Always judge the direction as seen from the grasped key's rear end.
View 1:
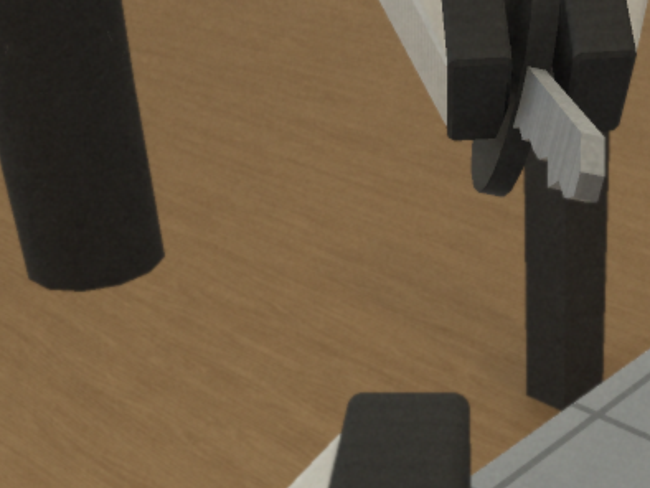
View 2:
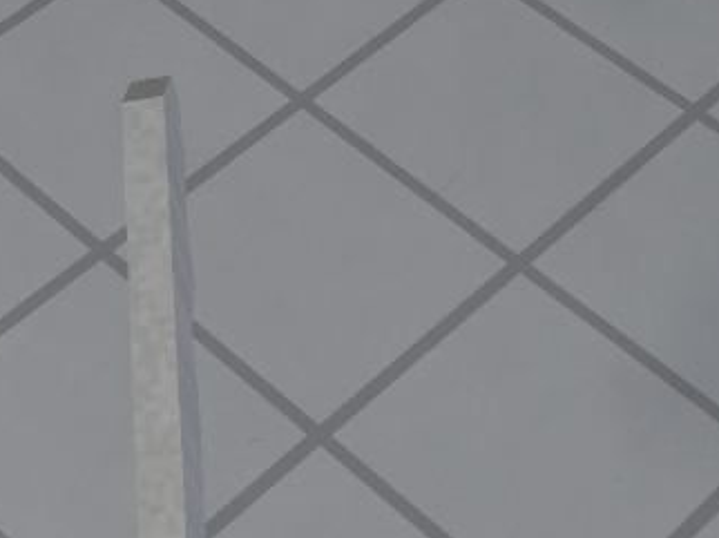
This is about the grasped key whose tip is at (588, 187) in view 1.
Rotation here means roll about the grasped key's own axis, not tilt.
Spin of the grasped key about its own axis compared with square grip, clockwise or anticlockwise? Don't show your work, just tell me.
Anticlockwise
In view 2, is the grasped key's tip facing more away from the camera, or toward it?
Away
